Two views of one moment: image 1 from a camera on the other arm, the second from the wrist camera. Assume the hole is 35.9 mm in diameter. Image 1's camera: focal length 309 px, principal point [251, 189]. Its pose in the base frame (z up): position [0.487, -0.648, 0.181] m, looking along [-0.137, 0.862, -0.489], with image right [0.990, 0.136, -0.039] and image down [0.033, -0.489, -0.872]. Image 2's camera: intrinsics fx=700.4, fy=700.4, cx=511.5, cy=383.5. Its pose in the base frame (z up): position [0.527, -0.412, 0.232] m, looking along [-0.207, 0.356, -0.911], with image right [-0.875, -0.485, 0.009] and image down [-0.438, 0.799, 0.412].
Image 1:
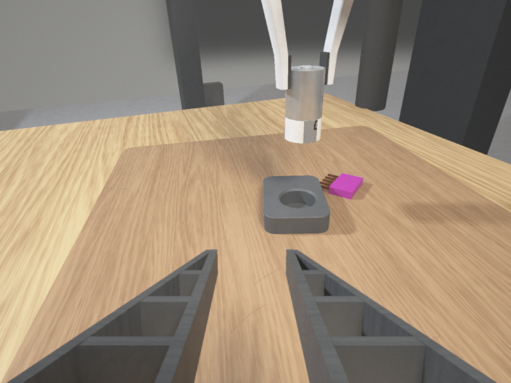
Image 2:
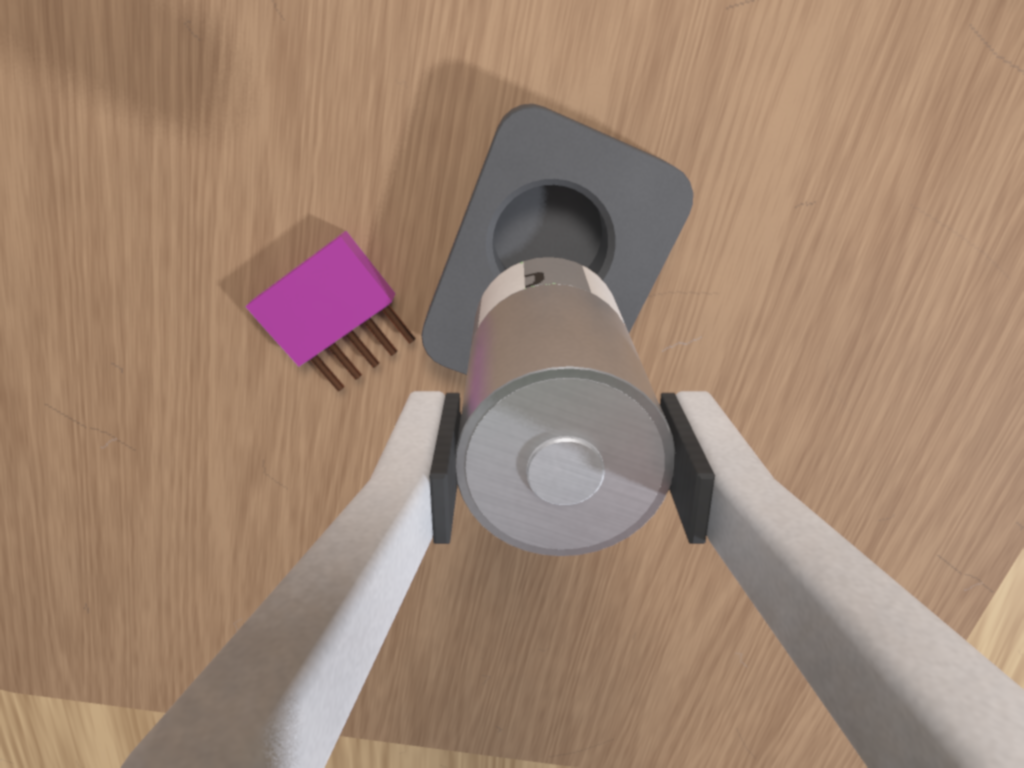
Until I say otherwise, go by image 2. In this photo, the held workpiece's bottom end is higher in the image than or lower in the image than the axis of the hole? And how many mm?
lower, 4.4 mm
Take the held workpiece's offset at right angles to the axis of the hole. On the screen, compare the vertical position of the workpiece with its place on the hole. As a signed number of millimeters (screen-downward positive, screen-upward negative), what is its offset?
+4.4 mm
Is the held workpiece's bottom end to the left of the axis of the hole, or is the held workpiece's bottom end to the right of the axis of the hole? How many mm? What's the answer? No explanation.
left, 4.5 mm
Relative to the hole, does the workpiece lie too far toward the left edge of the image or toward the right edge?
It lies too far toward the left edge.
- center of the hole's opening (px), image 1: [297, 197]
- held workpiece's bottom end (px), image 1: [302, 137]
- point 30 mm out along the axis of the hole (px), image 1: [299, 171]
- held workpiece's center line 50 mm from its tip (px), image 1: [304, 81]
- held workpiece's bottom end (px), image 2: [546, 327]
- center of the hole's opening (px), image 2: [550, 245]
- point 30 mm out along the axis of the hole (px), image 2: [557, 271]
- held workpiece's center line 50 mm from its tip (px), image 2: [560, 433]
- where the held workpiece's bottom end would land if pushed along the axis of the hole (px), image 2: [535, 259]
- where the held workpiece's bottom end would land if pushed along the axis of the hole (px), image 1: [299, 194]
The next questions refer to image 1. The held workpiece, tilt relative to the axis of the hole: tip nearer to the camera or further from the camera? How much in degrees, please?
nearer, 0.6°
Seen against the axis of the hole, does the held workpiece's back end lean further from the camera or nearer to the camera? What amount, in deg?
further, 0.6°
